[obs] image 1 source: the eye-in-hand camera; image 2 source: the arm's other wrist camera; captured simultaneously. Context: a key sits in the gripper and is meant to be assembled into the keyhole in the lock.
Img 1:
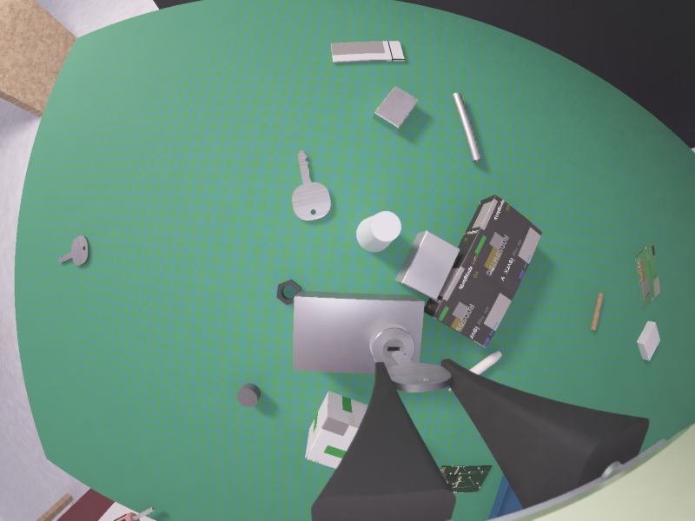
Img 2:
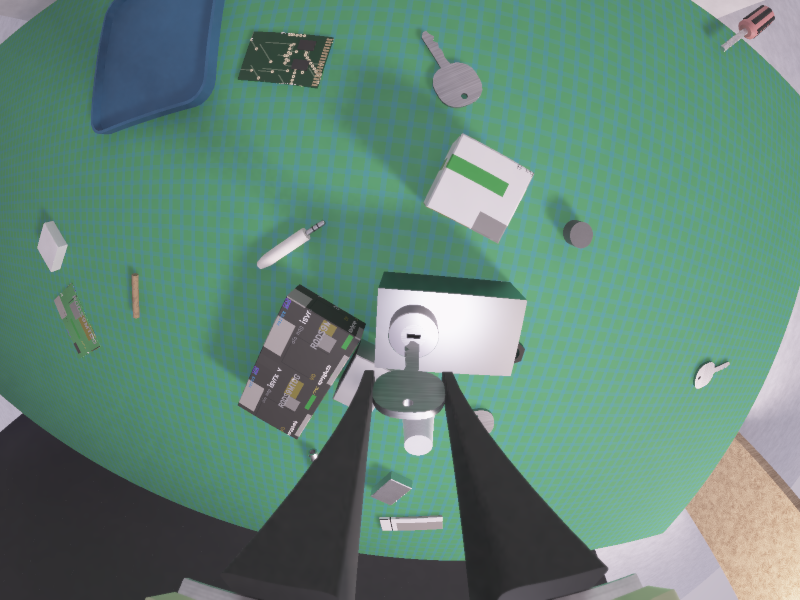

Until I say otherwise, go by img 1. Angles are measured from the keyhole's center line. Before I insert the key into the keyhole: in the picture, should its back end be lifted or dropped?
Dropped
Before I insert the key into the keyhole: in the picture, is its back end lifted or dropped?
Lifted
